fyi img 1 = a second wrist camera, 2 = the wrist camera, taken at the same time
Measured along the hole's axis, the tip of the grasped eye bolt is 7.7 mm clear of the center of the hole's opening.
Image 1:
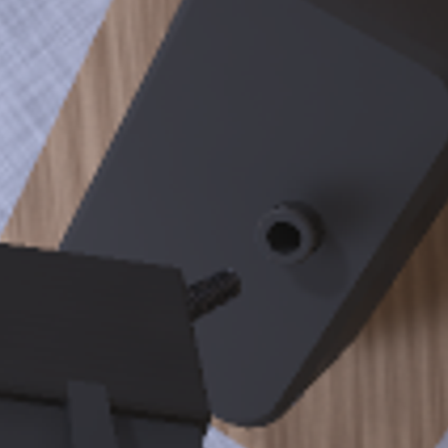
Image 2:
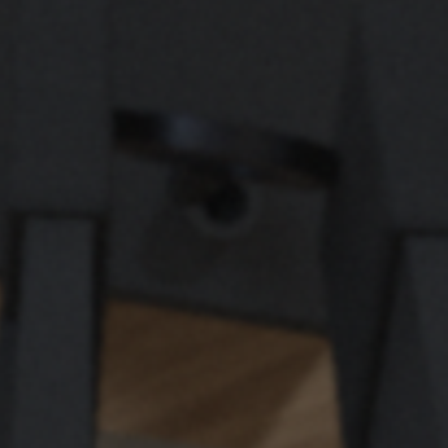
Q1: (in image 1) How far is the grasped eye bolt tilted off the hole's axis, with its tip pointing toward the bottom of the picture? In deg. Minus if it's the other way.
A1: -4
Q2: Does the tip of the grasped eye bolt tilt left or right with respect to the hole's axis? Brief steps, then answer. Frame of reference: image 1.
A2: Tip at [228, 284]
10 mm back along its center line: [178, 311]
If it were straight, that would be at [195, 309]
The difference has a component of 18.5 px left
At about 8.36 px/mm, that's 18.5 / 8.36 = 2.2 mm
Its rear end leans asin(2.2 / 10) = 13° that way, so its tip points right
Final answer: Right
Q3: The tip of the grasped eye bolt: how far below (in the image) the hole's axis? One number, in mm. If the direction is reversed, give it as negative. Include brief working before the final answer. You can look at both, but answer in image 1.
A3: Tip at [228, 284], hole at [283, 238]
Gap along the axis ≈ 7.7 mm
Pushed straight in, it lands at [251, 265]
Its miss has a component of 33.5 px toward the bottom of the picture
Scale that way ≈ 7.69 px/mm
Offset = 33.5 / 7.69 = 4.4 mm
Final answer: 4.4
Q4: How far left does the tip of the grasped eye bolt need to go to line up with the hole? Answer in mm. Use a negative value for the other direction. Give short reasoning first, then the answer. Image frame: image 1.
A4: Tip at [228, 284], hole at [283, 238]
Gap along the axis ≈ 7.7 mm
Pushed straight in, it lands at [251, 265]
Its miss has a component of 29.6 px left
Scale that way ≈ 8.05 px/mm
Offset = 29.6 / 8.05 = 3.7 mm
Final answer: -3.7
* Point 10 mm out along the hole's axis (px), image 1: [254, 261]
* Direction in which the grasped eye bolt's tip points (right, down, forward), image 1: [0.72, -0.34, 0.60]
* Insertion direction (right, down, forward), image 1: [0.55, -0.32, 0.77]
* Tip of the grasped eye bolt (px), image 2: [187, 184]
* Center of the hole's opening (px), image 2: [225, 203]
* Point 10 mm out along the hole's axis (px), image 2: [250, 219]
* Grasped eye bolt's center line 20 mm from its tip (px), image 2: [206, 165]
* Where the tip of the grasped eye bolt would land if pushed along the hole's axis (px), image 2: [170, 173]
